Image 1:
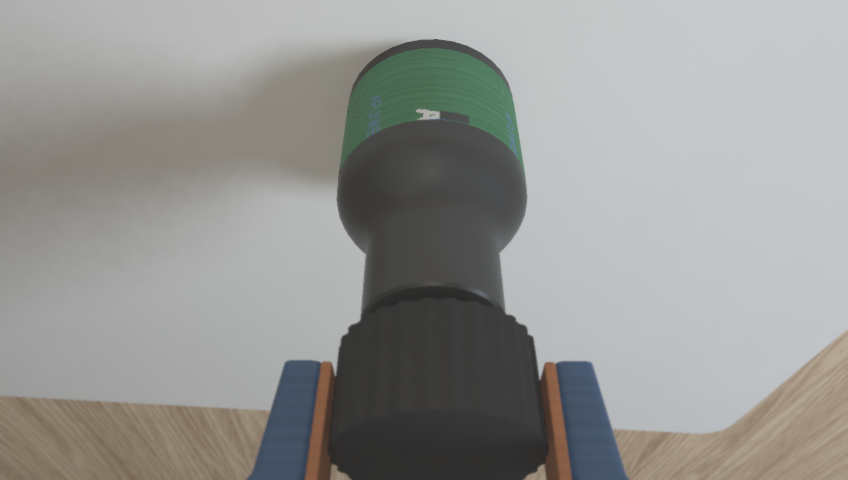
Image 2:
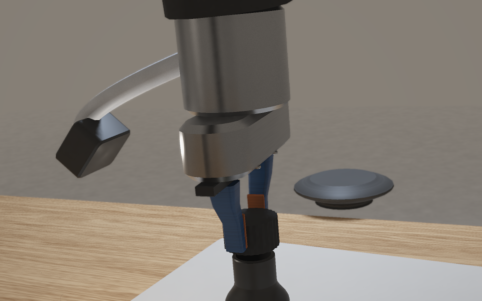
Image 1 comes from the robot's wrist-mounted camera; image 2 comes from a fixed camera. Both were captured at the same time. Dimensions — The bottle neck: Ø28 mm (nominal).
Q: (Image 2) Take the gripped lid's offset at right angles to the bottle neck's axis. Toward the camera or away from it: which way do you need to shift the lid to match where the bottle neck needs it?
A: Toward
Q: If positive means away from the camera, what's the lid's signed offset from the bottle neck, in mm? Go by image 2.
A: +0.8 mm
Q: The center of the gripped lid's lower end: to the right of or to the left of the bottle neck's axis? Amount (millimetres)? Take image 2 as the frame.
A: 0.5 mm left
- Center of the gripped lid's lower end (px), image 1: [436, 354]
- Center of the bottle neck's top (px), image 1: [433, 327]
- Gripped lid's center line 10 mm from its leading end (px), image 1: [437, 405]
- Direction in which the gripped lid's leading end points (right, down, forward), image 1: [0.00, -0.75, 0.66]
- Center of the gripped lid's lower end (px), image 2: [252, 244]
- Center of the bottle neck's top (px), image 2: [253, 254]
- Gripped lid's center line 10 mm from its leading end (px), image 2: [250, 230]
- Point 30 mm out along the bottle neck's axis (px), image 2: [249, 210]
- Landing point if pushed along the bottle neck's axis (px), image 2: [252, 253]
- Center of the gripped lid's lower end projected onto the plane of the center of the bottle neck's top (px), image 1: [436, 325]
